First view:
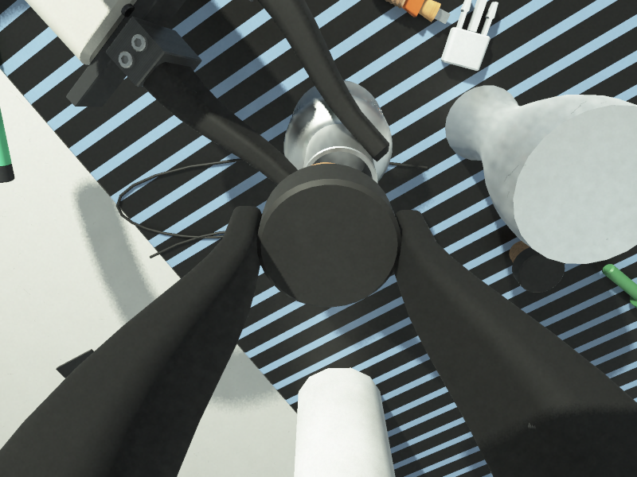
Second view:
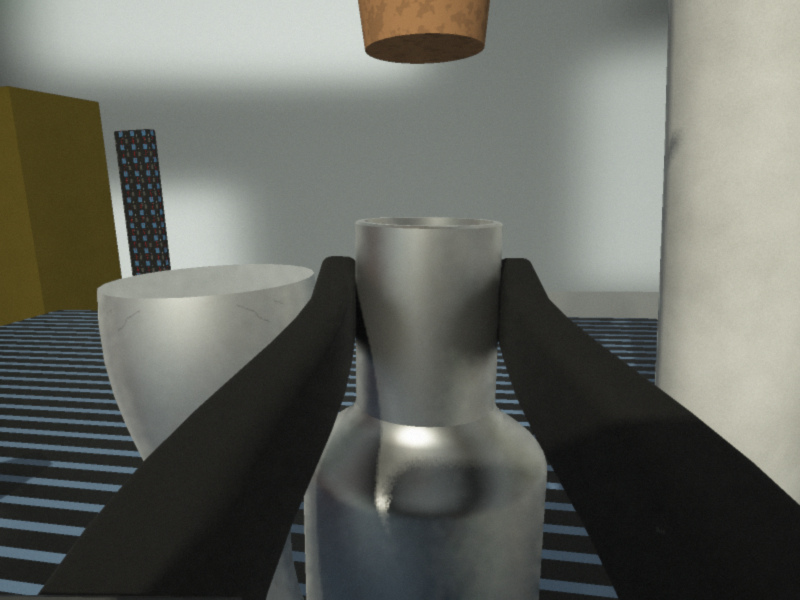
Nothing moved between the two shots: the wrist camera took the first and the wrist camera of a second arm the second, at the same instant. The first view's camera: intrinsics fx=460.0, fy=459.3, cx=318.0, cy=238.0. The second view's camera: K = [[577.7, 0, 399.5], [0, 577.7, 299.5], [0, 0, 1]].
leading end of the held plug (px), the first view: (325, 194)
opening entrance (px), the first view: (339, 184)
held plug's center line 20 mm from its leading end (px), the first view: (327, 222)
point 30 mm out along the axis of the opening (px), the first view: (340, 219)
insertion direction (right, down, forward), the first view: [0.03, -0.44, 0.90]
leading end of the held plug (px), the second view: (424, 50)
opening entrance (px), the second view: (428, 221)
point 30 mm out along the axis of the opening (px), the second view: (432, 48)
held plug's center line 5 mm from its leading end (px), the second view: (424, 16)
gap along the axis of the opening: 27.9 mm
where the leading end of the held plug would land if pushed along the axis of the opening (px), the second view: (421, 224)
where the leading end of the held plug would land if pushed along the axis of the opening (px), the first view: (326, 165)

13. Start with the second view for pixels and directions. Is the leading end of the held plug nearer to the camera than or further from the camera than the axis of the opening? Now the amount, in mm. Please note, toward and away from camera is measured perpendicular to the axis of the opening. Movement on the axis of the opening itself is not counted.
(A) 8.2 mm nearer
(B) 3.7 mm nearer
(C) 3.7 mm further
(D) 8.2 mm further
A

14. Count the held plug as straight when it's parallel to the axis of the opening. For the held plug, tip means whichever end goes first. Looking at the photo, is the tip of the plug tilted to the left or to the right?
To the right.

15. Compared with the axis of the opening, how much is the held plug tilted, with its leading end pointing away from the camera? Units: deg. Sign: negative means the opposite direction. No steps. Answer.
-1
